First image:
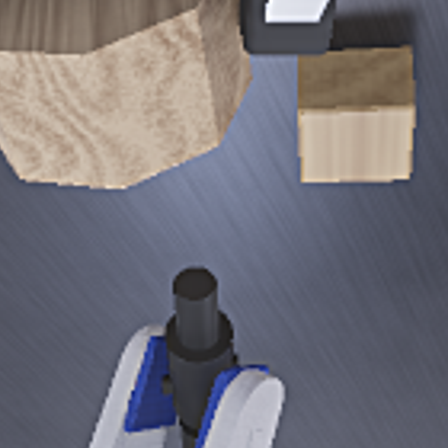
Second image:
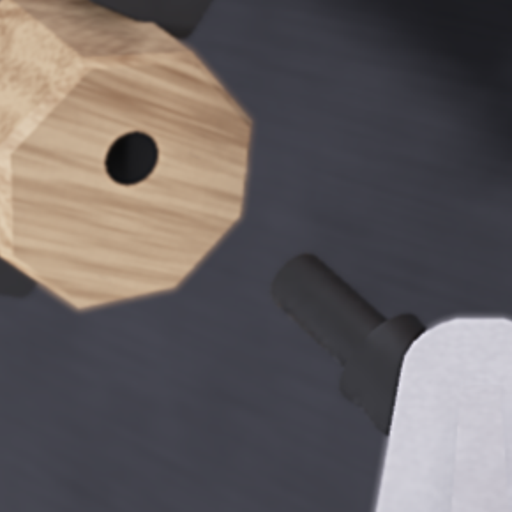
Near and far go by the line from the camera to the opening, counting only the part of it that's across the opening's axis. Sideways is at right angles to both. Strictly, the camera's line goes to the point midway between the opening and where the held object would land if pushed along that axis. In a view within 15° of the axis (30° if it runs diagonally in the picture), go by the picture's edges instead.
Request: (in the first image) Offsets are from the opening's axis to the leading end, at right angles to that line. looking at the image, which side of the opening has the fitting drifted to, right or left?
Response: right

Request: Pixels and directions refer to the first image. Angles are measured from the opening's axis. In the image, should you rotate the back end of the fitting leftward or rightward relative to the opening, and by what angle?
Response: Rightward, 5°

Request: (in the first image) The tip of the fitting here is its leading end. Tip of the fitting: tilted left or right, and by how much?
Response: Right by 5°

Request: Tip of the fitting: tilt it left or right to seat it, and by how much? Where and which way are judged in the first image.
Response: Left by 5°

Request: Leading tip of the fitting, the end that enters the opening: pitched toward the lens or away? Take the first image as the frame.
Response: Toward the lens

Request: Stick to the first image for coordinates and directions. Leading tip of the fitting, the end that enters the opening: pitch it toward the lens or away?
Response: Away
